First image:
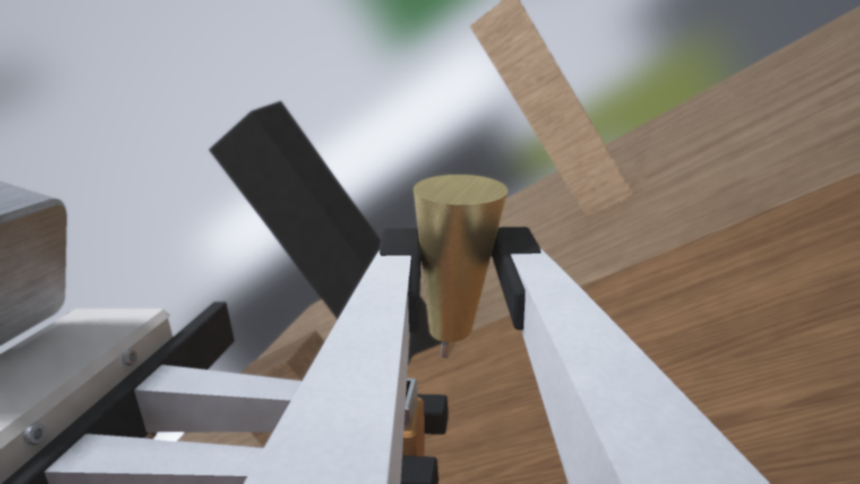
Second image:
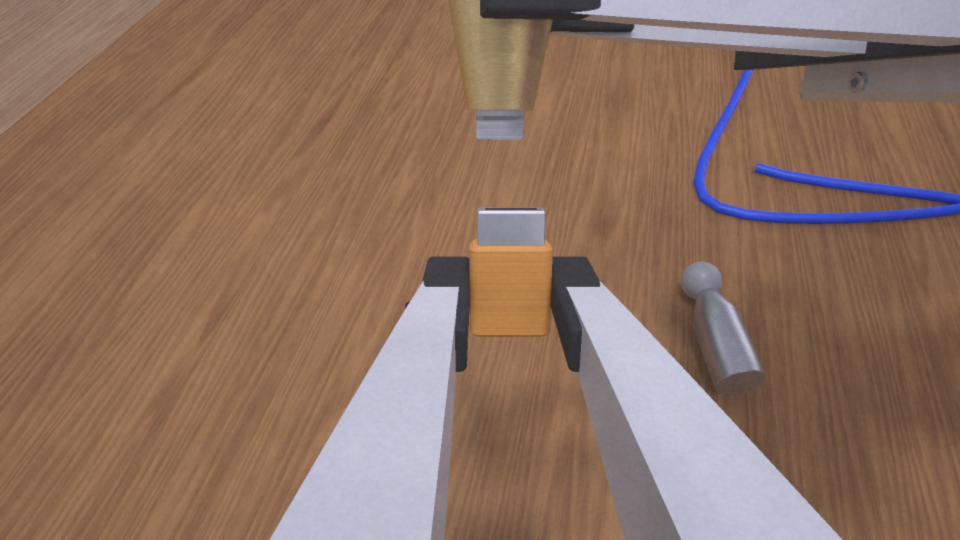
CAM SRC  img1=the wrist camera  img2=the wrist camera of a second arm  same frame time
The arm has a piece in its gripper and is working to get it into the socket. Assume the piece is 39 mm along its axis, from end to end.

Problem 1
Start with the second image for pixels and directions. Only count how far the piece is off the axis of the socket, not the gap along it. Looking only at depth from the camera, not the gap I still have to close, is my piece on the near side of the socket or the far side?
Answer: It's on the far side.
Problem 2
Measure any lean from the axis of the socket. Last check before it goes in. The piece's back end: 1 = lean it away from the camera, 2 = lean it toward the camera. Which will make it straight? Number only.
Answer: 2
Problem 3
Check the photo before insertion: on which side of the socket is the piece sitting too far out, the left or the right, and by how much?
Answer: The left, 2.3 mm
